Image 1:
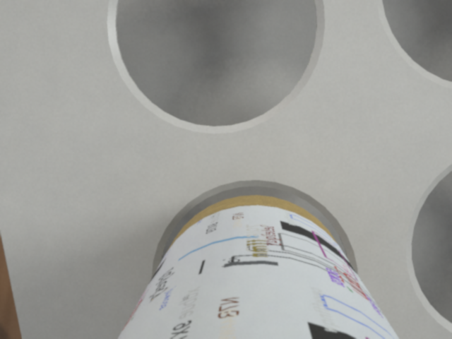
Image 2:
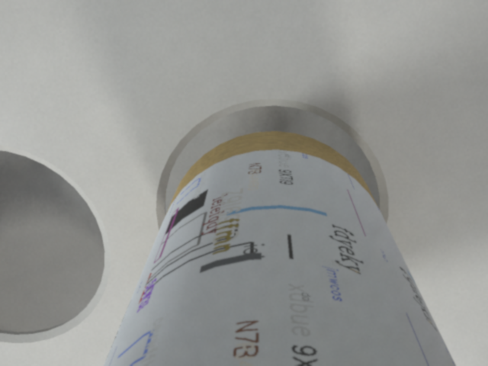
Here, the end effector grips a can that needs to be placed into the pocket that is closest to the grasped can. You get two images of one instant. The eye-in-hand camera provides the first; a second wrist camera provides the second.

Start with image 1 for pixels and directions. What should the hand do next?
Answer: It's lined up and straight, so guide it straight in.
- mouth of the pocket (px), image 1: [254, 282]
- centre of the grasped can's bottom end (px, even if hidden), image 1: [254, 284]
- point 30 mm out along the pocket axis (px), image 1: [255, 324]
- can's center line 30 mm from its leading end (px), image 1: [255, 329]
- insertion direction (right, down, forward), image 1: [0.04, -0.12, 0.99]
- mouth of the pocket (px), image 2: [271, 213]
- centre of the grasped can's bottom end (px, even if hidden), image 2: [271, 228]
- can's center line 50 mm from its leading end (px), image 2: [275, 353]
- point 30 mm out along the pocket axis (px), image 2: [273, 269]
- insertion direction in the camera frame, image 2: [0.03, -0.35, 0.94]
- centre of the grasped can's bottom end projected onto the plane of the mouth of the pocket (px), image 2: [271, 218]
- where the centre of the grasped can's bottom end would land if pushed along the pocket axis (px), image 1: [253, 277]
